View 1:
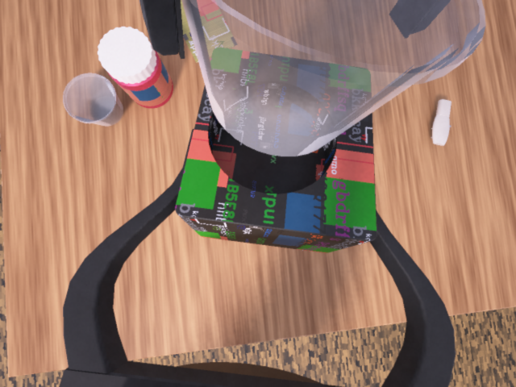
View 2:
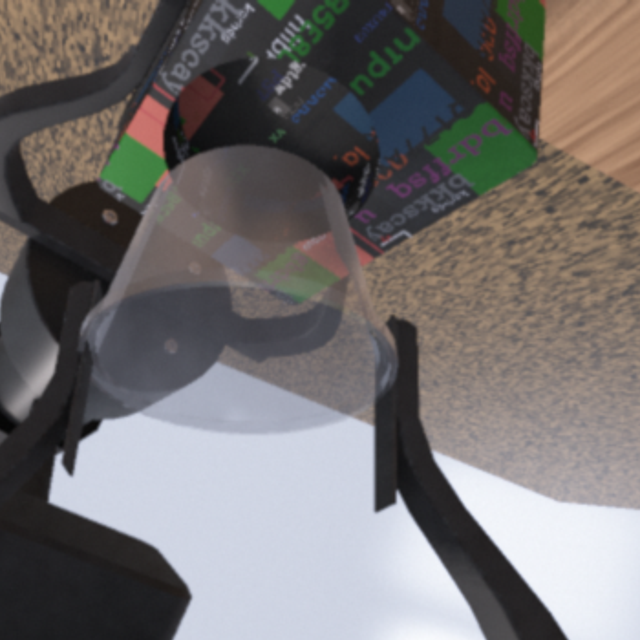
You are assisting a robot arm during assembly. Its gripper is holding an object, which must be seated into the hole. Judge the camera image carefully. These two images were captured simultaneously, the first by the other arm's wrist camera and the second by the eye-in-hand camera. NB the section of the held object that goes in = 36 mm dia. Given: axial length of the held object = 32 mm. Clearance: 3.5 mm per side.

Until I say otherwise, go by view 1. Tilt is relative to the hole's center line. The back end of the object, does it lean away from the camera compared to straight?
Yes
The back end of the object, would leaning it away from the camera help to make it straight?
No
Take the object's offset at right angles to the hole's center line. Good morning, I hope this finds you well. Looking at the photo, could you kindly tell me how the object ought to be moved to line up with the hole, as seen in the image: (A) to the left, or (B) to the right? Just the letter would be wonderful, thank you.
B
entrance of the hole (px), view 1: (273, 132)
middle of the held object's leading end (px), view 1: (277, 98)
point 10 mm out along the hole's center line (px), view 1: (277, 113)
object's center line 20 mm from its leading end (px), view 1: (304, 22)
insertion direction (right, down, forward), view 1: [-0.06, 0.32, 0.95]
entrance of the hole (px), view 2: (266, 166)
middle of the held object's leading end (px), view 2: (244, 227)
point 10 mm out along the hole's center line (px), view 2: (255, 204)
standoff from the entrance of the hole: 16.3 mm
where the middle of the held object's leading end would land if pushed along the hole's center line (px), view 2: (262, 163)
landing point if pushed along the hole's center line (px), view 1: (270, 132)
